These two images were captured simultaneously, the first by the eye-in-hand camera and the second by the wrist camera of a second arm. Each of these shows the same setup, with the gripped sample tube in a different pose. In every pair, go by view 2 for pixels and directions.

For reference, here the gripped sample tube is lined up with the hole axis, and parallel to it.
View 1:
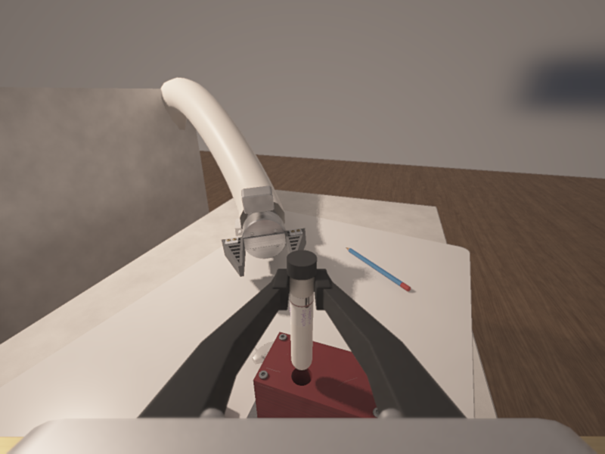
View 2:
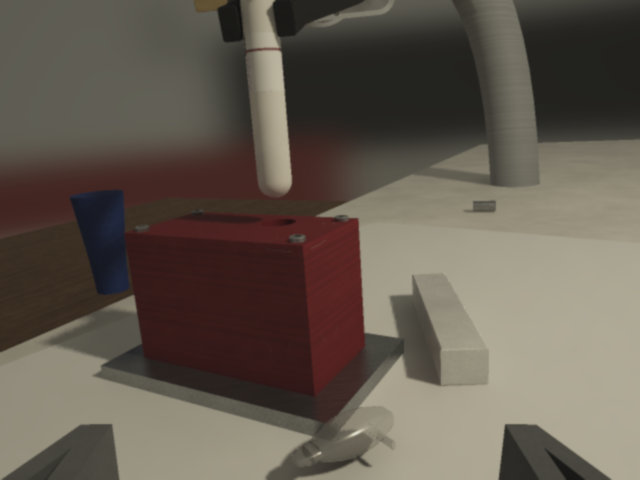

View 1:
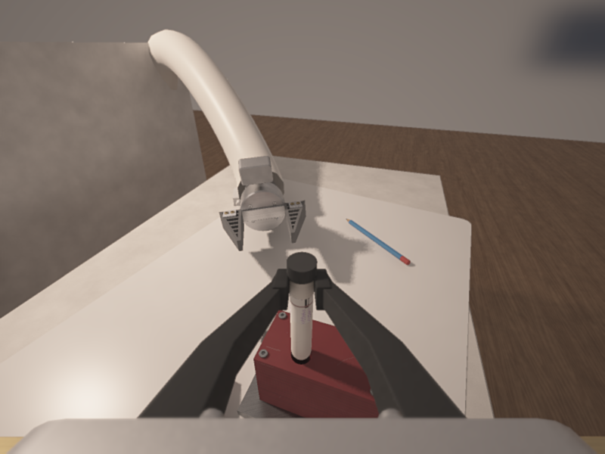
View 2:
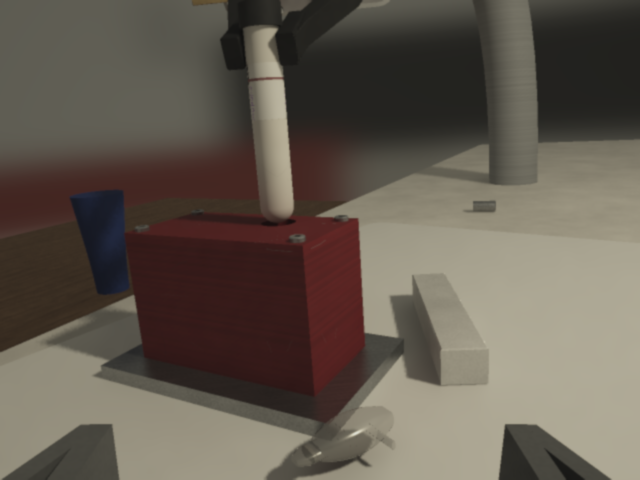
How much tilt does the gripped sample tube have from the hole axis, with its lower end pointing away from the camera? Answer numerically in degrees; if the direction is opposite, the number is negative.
0
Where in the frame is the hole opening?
[278, 222]
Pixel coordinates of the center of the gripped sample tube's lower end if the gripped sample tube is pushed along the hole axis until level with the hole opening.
[278, 222]

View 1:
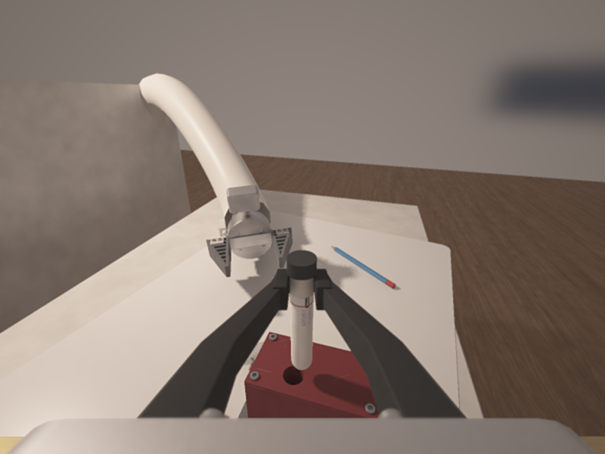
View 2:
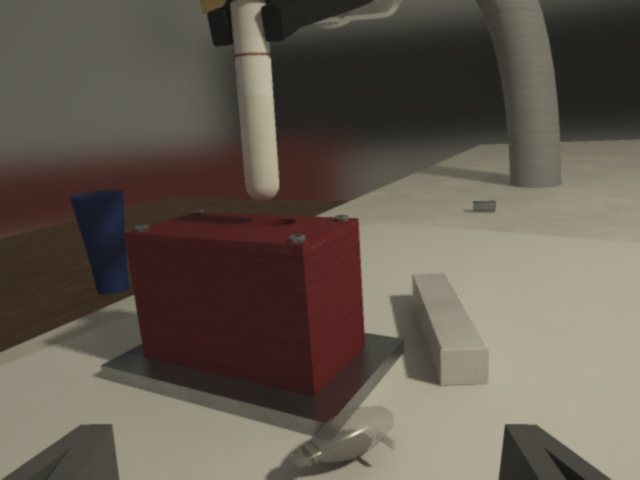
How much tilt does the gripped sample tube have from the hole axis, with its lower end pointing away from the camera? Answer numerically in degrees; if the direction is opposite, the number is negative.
0
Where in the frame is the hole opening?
[278, 222]
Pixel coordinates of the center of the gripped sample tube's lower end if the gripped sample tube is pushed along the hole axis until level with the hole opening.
[265, 223]

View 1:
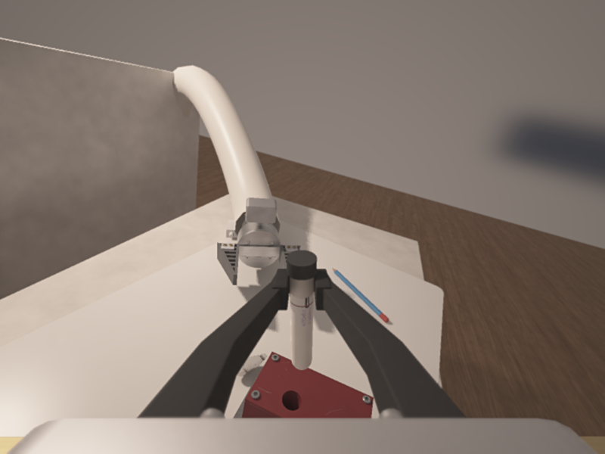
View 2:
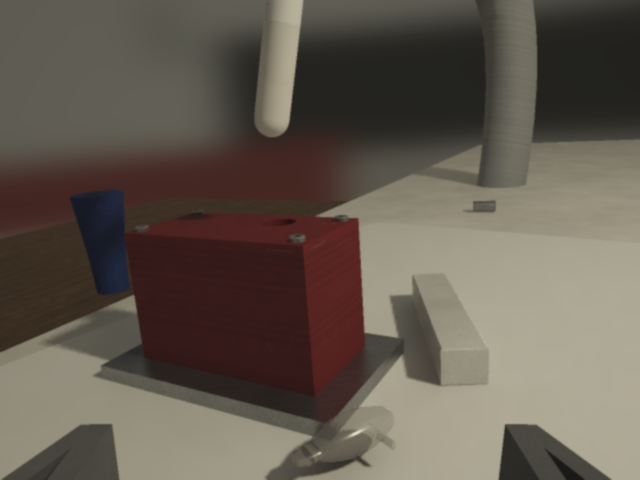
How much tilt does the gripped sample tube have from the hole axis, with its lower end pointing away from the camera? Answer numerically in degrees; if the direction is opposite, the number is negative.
+3
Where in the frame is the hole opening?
[278, 222]
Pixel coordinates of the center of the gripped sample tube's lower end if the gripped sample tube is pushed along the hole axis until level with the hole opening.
[277, 223]

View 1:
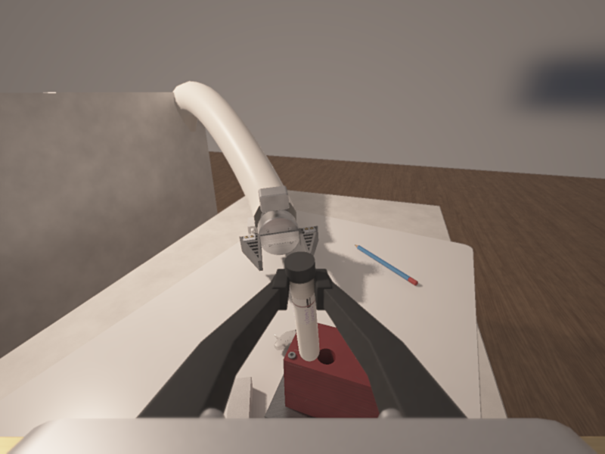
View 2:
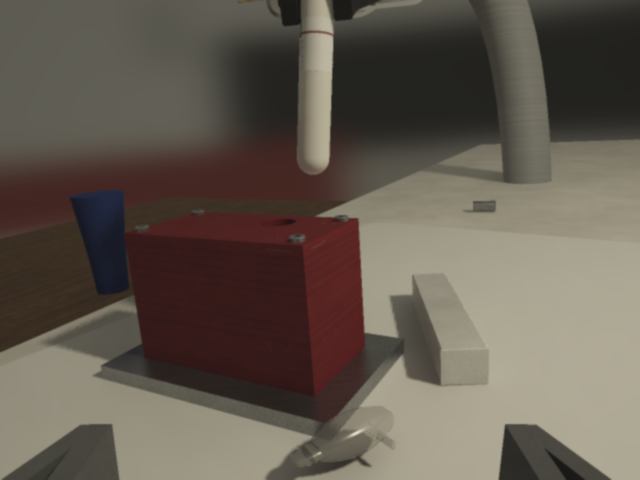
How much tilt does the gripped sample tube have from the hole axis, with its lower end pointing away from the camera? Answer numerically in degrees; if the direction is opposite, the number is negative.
-5
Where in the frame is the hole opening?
[278, 222]
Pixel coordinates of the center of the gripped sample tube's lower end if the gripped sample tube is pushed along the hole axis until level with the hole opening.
[315, 214]
